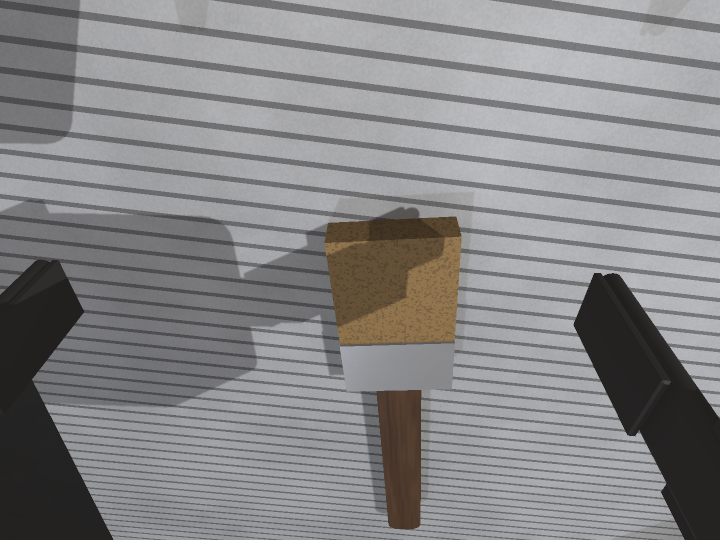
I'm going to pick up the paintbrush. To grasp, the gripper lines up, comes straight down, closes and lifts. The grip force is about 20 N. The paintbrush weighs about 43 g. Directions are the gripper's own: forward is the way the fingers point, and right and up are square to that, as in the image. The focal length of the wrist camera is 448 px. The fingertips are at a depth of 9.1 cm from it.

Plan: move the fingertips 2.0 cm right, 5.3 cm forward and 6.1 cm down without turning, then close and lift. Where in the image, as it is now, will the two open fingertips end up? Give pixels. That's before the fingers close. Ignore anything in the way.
[261, 324] and [536, 332]

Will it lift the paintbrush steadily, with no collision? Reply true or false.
true

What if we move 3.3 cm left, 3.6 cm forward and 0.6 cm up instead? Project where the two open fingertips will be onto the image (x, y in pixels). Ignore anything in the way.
[15, 180] and [410, 187]

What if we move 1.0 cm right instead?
[118, 287] and [631, 300]
